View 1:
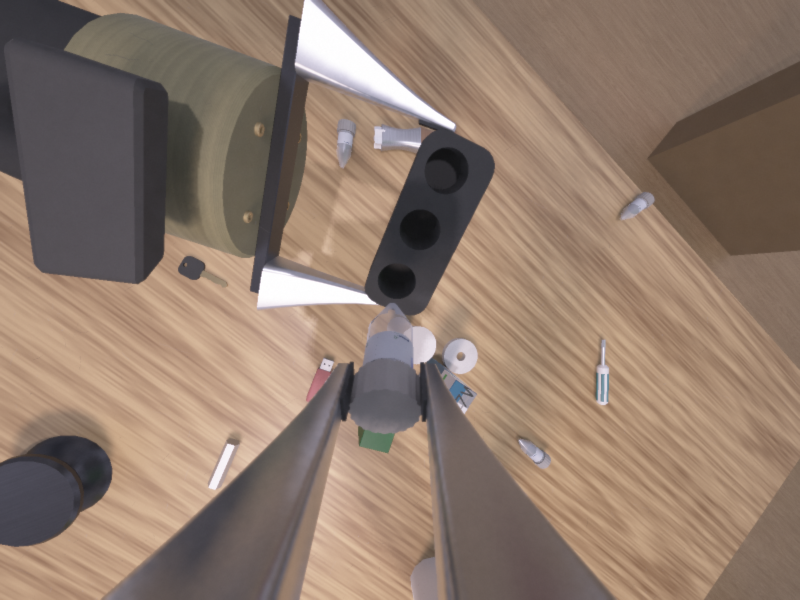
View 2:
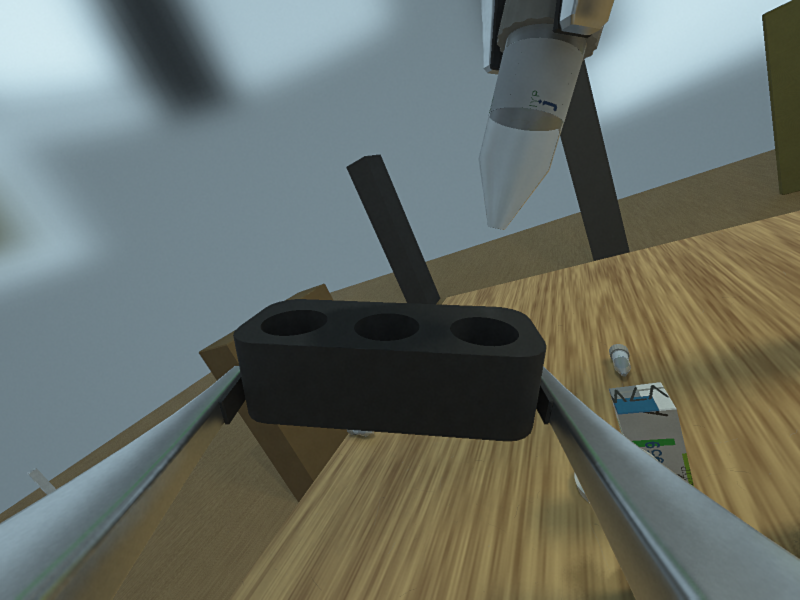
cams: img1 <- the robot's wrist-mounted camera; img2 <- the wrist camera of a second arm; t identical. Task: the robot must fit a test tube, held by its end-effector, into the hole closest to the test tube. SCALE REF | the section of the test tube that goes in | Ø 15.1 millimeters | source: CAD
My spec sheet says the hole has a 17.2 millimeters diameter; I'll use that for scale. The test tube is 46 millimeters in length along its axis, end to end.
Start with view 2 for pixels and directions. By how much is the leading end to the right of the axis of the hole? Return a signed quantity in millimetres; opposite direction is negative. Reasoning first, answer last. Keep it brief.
Leading end at (496, 228), hole at (483, 330)
Gap along the axis ≈ 25.9 mm
Pushed straight in, it lands at (486, 331)
Its miss has a component of 2.4 px to the right
Scale that way ≈ 4.03 px/mm
Offset = 2.4 / 4.03 = 0.6 mm
=> 0.6
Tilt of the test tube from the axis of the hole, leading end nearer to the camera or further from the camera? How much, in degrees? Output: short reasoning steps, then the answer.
If it were straight, the test tube would be seen about 83° from end-on
It's seen about 89° from end-on
Its rear end leans 89 - 83 = 6° further from the camera, so its leading end points nearer to the camera
=> nearer, 6°
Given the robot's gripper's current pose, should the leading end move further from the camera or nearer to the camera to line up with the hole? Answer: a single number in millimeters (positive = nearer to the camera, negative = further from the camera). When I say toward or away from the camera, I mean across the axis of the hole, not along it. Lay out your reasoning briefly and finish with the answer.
View 2: leading end at (496, 228), hole at (483, 330)
View 1: leading end at (392, 306), hole at (396, 281)
Let g be the gap along the axis, d the offset away from view 2's camera, and s the offset to the right in view 2
s ≈ 0.6 mm
In view 2 it looks 23.3 mm out along the axis: 0.91 g + 0.42 d = 23.3
In view 1 it looks -0.9 mm across the axis (right is positive): 0.89 d - 0.47 s = -0.9
Solving: g = 25.9 mm, d = -0.7 mm
=> -0.7
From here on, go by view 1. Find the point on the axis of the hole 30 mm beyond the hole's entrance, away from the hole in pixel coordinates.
(394, 311)
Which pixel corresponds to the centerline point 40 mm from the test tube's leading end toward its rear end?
(386, 394)
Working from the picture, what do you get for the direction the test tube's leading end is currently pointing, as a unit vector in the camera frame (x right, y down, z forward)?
[0.00, -0.58, 0.82]
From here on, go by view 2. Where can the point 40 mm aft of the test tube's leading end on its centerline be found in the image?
(551, 21)
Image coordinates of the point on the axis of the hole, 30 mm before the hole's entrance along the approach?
(495, 209)
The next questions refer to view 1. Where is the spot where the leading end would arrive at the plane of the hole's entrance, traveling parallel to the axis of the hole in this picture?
(394, 281)
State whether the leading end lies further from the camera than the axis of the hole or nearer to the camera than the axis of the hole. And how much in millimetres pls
further, 0.2 mm
